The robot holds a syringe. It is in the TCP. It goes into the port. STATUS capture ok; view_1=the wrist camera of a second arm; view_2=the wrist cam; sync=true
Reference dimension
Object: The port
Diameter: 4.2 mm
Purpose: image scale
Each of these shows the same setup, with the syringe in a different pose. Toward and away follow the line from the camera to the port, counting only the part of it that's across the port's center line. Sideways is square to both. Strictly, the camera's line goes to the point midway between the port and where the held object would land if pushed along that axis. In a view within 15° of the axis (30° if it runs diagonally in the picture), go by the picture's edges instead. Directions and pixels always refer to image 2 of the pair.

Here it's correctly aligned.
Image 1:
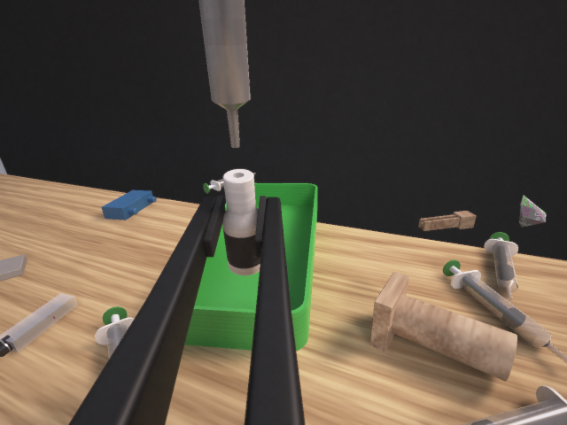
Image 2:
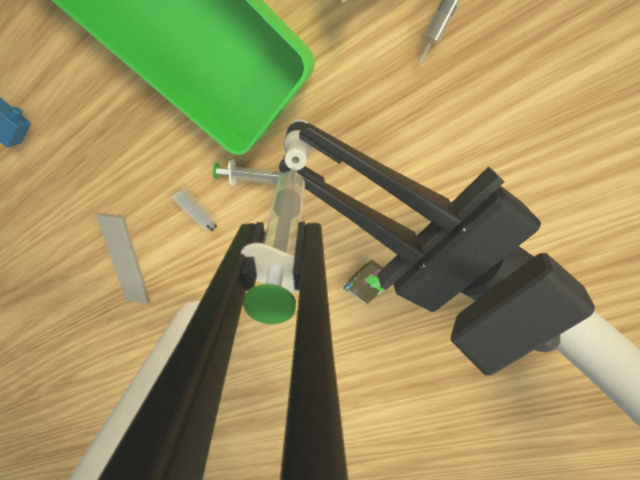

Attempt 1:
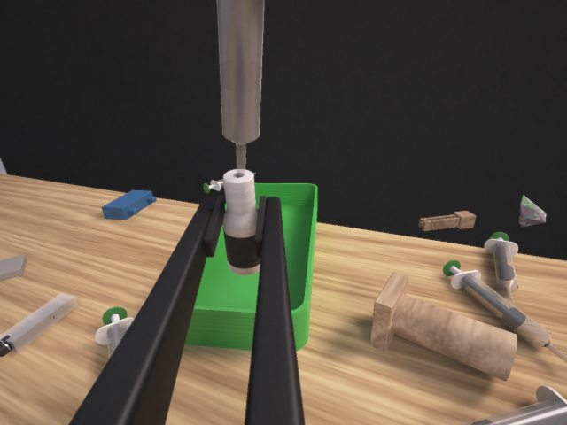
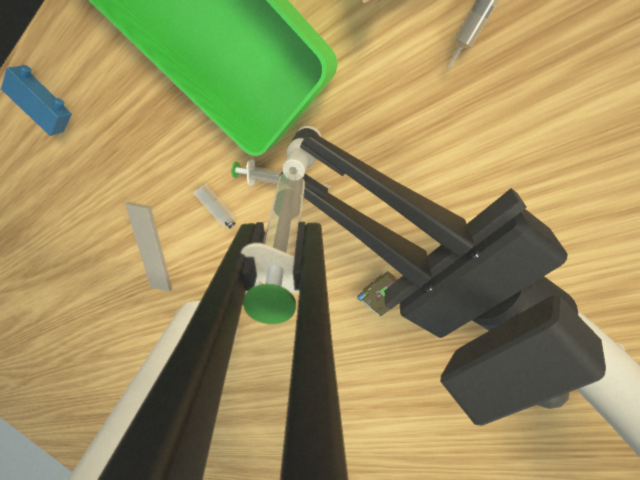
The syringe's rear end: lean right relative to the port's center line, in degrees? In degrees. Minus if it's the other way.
7

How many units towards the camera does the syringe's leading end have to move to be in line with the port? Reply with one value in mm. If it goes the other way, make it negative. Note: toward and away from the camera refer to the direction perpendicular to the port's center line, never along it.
-1.0
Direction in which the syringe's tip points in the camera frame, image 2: [0.01, -0.59, 0.81]

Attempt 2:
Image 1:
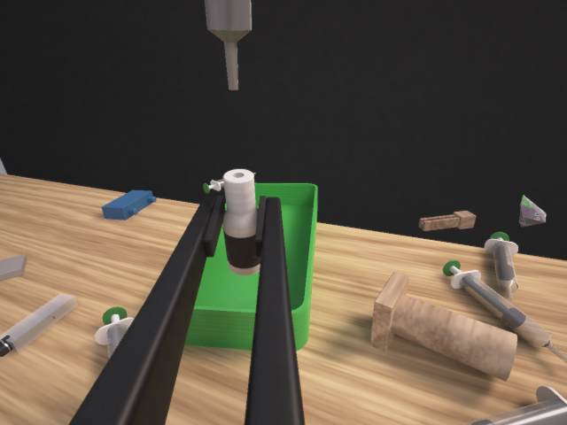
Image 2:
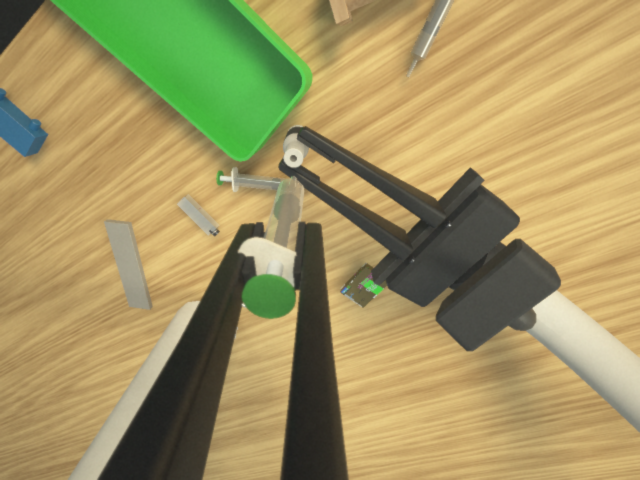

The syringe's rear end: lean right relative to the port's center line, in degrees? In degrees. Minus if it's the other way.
0
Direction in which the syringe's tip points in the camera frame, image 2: [0.01, -0.51, 0.86]

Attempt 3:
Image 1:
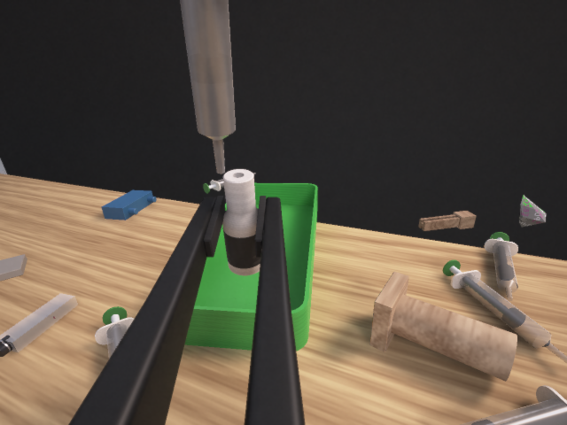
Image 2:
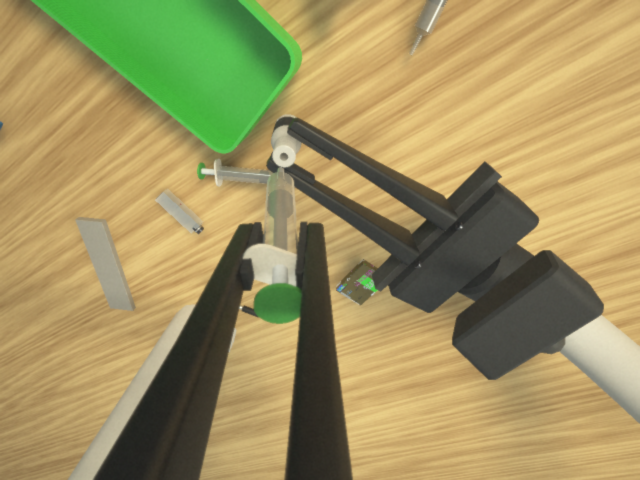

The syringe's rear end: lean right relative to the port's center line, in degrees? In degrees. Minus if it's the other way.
4

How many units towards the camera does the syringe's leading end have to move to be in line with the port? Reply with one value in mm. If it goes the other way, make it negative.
5.9
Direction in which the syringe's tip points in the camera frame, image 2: [-0.09, -0.58, 0.81]

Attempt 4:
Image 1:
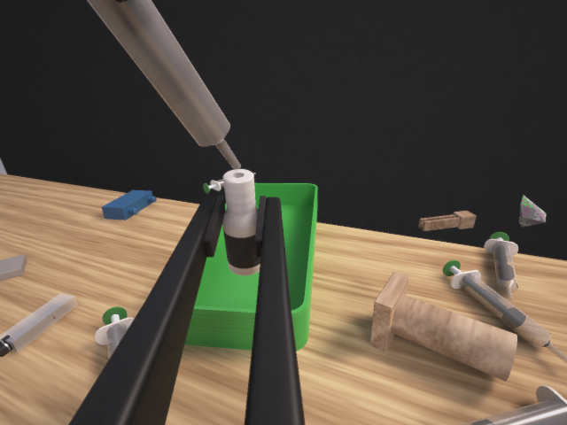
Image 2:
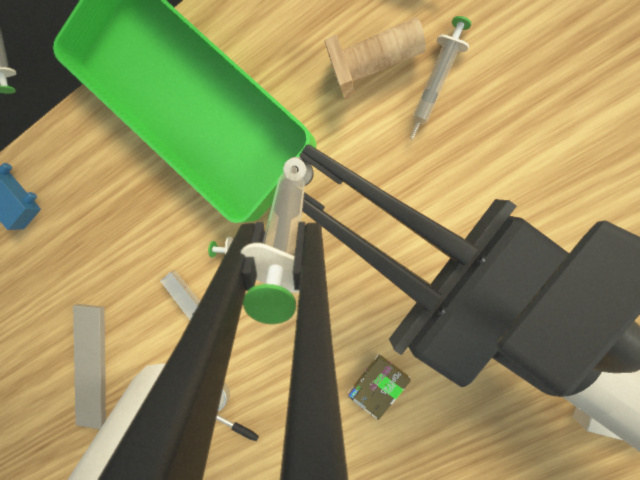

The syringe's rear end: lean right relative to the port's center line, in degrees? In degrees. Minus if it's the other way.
0

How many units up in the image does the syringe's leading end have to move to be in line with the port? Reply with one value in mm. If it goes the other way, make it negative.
0.0
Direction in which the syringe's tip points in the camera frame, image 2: [0.01, -0.59, 0.81]

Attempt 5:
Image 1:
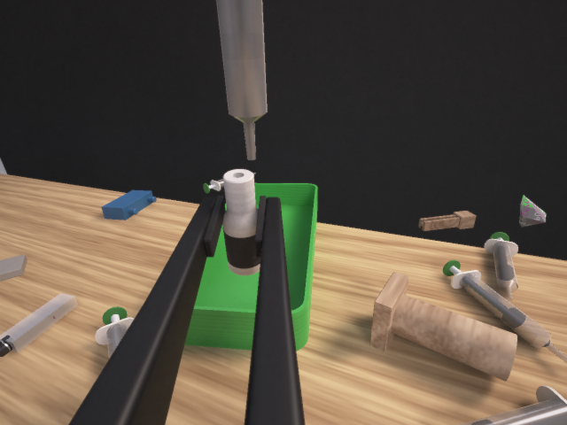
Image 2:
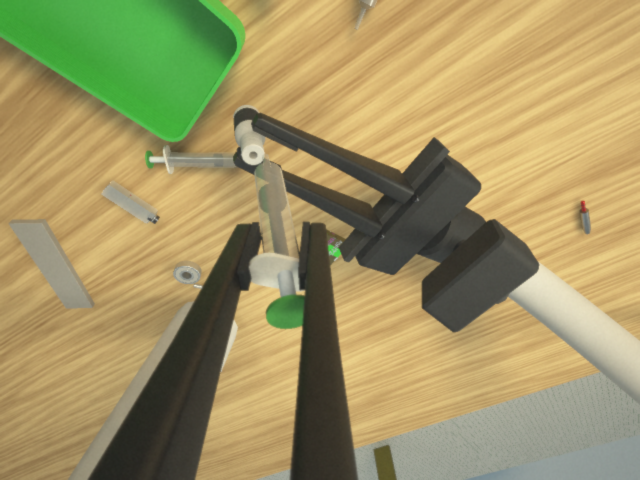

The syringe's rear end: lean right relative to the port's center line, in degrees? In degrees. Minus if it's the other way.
-1

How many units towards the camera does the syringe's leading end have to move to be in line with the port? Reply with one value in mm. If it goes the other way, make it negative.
-2.7
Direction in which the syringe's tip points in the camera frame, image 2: [-0.20, -0.67, 0.71]
